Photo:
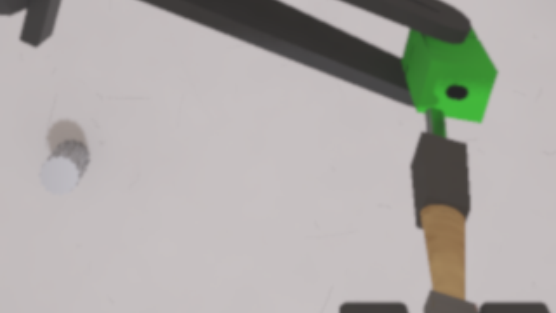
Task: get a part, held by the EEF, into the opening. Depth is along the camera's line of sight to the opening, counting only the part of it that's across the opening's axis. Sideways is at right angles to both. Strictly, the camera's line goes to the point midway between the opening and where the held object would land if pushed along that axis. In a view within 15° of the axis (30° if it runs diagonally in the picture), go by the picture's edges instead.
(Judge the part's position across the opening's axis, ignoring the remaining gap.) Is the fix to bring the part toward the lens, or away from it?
Toward the lens, 0.7 mm.

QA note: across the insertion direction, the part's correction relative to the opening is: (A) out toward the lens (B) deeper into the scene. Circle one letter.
A
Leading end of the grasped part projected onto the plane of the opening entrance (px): (431, 104)

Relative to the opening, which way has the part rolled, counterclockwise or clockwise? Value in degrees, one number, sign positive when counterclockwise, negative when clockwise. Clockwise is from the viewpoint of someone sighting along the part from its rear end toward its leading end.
-1.1
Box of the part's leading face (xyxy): [424, 107, 445, 120]
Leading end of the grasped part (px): (435, 113)

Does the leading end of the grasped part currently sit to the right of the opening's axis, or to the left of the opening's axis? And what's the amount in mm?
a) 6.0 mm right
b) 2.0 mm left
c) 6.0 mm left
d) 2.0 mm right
c

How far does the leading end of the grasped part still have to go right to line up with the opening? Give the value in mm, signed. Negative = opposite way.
6.0
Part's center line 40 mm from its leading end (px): (446, 256)

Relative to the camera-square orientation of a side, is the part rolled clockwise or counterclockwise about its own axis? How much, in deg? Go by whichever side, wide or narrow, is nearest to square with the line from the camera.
Clockwise, 18.9°

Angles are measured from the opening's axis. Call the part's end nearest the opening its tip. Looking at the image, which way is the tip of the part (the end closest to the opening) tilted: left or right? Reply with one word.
right

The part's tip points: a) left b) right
b
